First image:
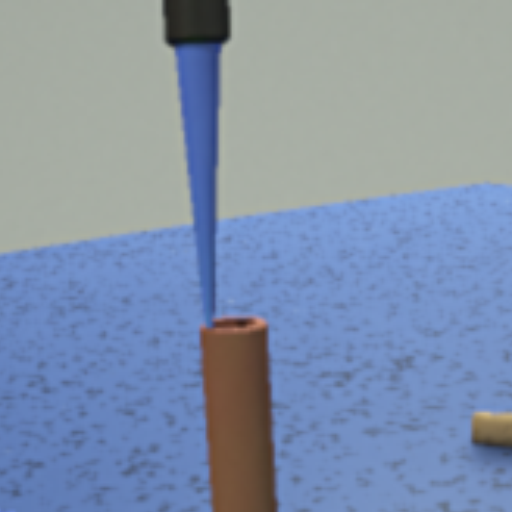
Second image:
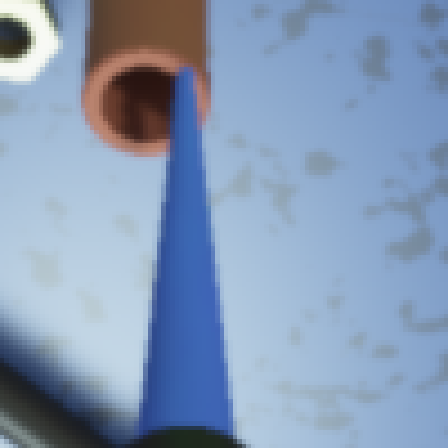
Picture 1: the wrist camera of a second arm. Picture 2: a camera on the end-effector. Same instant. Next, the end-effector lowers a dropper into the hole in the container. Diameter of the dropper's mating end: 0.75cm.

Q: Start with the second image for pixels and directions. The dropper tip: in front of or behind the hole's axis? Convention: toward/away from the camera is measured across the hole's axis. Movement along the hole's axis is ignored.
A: in front

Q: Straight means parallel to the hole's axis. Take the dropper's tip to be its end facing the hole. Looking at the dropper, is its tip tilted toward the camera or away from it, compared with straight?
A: toward

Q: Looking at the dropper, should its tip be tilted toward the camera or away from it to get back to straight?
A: away
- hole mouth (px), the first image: (233, 323)
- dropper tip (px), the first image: (209, 327)
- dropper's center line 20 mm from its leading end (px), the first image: (204, 203)
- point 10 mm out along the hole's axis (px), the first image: (229, 263)
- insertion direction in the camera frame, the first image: [0.04, 0.97, 0.26]
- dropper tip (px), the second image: (185, 74)
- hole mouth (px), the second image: (145, 104)
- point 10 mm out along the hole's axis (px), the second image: (143, 169)
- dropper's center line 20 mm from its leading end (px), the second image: (185, 227)
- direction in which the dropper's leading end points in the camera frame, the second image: [0.00, -0.72, 0.69]
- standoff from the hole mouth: 0 mm
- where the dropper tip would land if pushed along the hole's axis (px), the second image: (185, 73)
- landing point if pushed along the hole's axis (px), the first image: (209, 328)

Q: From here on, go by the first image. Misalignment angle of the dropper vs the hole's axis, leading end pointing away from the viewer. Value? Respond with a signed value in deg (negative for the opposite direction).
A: -6

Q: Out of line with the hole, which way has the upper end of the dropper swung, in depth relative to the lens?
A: Away from the lens
